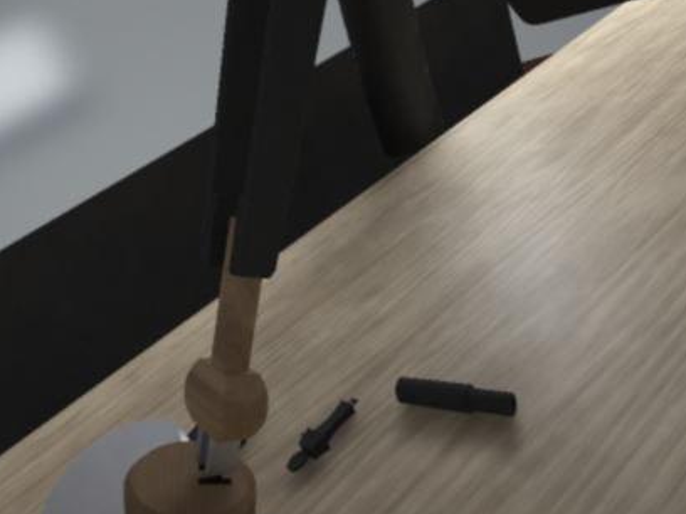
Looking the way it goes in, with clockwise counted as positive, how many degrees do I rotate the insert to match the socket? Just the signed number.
+27

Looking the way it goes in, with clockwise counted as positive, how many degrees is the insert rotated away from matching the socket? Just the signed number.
-27

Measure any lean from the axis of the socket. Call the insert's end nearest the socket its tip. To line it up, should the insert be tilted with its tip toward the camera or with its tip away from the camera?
Tilt it 6° with its tip away from the camera.

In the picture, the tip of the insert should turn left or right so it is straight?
right

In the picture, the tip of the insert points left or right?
left

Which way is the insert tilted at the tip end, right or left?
Left
